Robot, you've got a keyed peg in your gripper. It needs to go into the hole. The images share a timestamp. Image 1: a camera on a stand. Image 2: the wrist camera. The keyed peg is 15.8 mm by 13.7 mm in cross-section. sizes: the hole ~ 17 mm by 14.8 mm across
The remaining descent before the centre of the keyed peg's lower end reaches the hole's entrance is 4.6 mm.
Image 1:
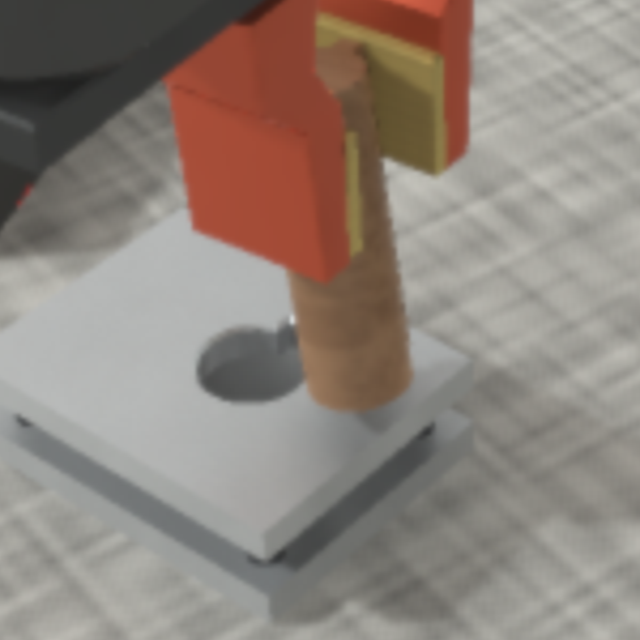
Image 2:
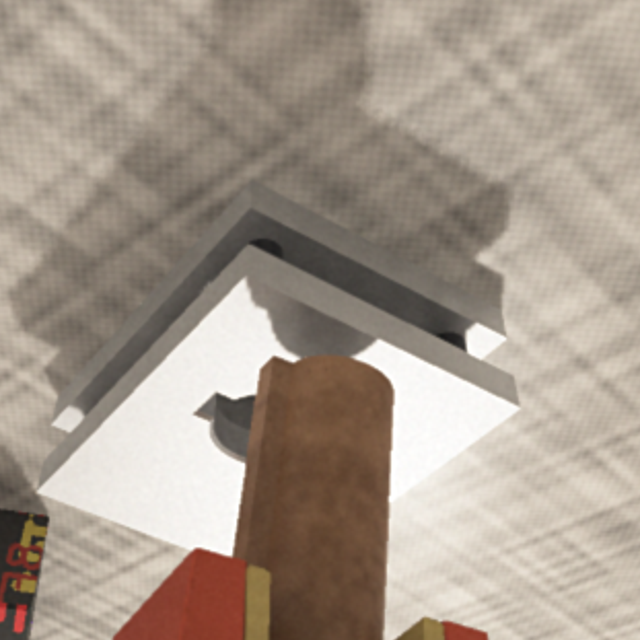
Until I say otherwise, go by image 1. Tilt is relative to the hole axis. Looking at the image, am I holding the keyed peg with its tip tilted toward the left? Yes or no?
No
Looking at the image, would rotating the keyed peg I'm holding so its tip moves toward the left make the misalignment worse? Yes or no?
No
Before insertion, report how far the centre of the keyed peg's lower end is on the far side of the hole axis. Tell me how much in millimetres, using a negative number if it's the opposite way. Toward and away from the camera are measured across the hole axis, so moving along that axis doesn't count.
-10
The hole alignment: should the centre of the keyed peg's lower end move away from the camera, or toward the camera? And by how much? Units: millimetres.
Away, 10 mm
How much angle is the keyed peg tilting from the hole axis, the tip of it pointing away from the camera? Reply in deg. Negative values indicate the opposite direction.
-7
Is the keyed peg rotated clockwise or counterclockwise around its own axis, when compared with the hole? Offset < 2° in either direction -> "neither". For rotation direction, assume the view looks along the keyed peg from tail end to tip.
Counterclockwise
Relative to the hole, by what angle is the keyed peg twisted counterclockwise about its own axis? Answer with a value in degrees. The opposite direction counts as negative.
+7
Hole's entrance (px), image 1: (253, 363)
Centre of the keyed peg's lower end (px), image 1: (360, 381)
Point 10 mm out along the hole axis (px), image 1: (248, 305)
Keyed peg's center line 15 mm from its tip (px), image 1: (344, 284)
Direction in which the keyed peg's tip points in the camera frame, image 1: [0.07, 0.85, 0.52]
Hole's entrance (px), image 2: (270, 431)
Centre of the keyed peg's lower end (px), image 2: (335, 387)
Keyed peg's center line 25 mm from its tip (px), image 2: (316, 605)
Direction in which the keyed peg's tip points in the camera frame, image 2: [0.13, -0.71, 0.69]
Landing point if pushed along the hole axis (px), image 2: (334, 356)
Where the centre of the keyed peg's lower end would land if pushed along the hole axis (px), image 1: (361, 407)
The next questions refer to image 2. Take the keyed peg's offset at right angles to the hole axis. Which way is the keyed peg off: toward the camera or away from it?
Toward the camera, 15 mm.
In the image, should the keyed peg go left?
Yes
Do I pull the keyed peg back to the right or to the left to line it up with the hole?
left
